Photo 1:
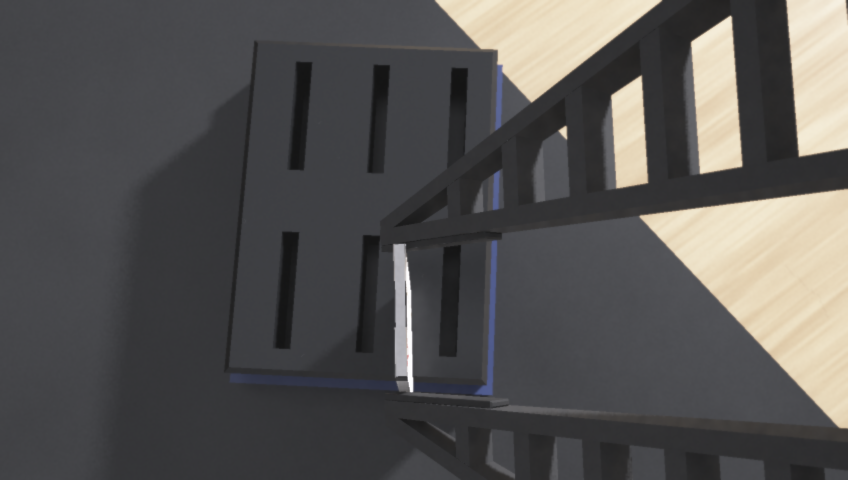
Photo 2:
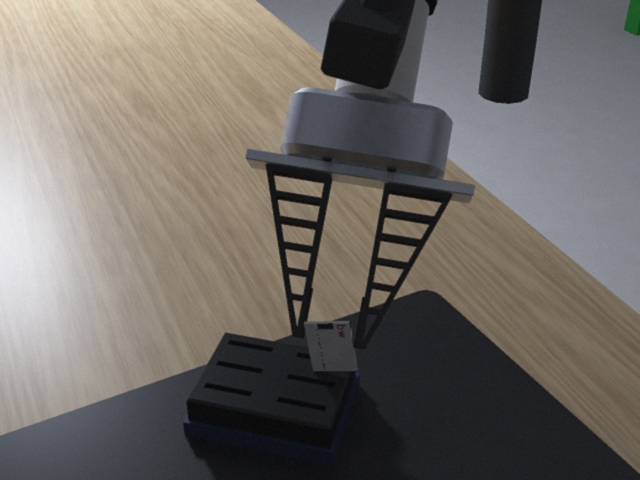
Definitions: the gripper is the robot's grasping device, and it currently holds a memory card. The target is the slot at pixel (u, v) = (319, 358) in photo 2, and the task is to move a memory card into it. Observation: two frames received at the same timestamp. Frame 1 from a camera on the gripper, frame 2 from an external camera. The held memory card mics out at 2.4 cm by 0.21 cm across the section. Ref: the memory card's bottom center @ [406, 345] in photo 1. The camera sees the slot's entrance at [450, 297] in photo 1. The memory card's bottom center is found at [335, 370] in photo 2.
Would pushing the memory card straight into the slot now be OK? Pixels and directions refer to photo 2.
Not yet. Swing the memory card's top 9° right, pivoting on its bottom. Twist it 4° clockwise, as seen from its top. Move the memory card 0.0086 m left and 0.0112 m away from the camera. Then push it straight in.
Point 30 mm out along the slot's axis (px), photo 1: [452, 279]
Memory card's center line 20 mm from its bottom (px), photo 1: [403, 324]
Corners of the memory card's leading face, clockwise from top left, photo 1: [400, 291], [410, 291], [412, 402], [402, 403]
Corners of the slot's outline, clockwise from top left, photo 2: [297, 352], [343, 360], [341, 365], [295, 356]
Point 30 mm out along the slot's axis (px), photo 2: [319, 315]
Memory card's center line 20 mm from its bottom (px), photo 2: [330, 340]
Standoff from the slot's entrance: 0.0020 m
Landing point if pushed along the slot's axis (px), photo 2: [335, 372]
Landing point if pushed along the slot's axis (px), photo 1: [407, 346]
